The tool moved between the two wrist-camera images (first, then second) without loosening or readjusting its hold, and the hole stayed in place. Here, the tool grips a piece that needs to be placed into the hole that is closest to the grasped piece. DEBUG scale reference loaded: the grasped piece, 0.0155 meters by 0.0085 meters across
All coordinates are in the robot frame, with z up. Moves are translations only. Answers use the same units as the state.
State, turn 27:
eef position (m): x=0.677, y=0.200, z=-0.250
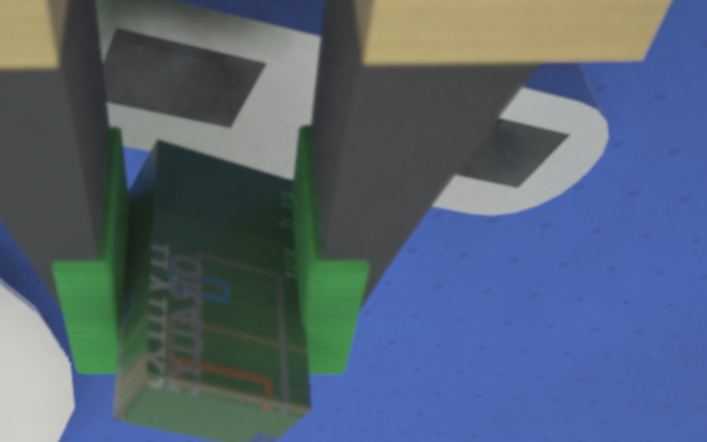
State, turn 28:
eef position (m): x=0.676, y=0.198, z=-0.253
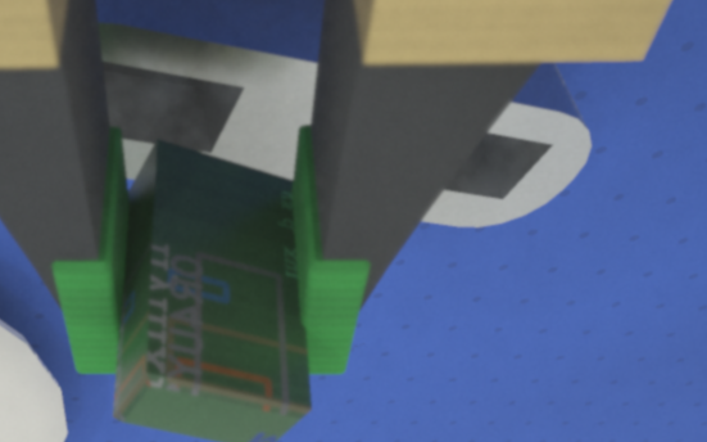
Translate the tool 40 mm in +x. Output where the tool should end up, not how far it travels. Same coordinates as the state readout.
x=0.716, y=0.198, z=-0.253
